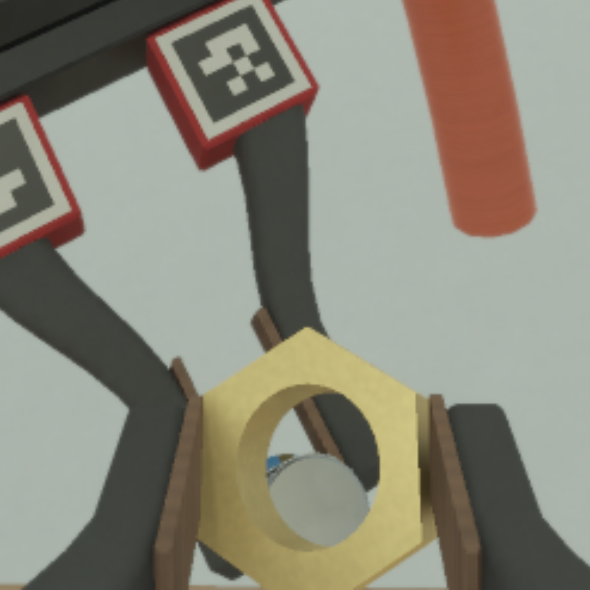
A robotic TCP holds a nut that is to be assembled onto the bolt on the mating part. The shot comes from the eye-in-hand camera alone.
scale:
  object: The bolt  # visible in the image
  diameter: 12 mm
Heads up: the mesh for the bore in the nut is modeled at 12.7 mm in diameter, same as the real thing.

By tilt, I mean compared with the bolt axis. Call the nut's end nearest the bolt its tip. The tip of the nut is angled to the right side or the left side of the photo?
It is angled to the right side.
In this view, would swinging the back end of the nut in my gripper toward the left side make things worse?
Yes
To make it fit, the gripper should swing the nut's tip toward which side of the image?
Left
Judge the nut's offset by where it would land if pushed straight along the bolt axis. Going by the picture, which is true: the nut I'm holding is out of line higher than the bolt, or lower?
higher
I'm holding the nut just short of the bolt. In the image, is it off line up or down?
up
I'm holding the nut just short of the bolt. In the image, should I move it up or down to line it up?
down
